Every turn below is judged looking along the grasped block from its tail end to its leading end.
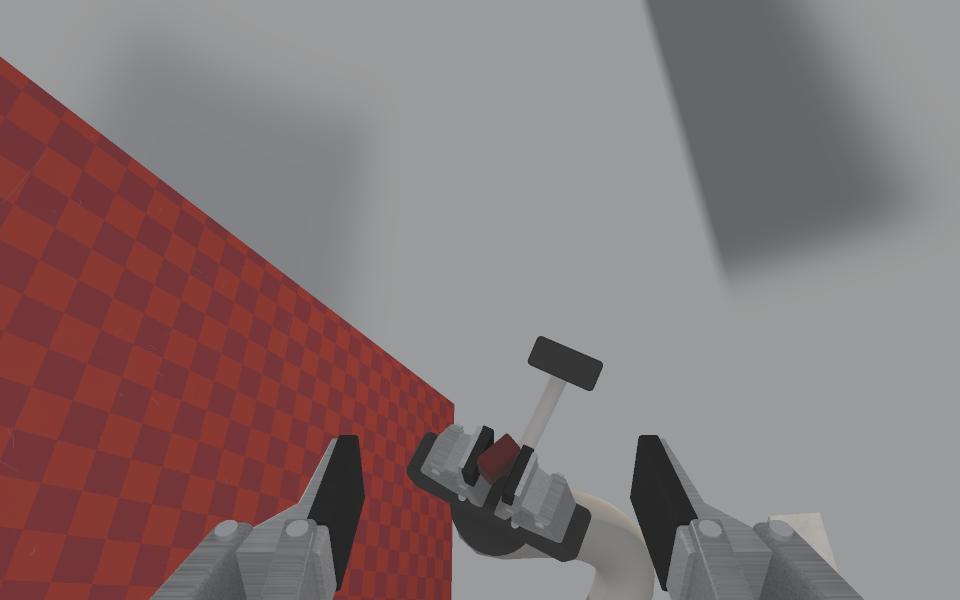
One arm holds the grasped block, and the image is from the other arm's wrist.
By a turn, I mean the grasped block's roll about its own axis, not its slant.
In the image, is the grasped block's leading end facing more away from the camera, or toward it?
toward
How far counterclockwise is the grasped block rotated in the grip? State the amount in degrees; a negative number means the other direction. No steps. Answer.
24.2
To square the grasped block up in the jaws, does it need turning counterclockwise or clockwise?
clockwise
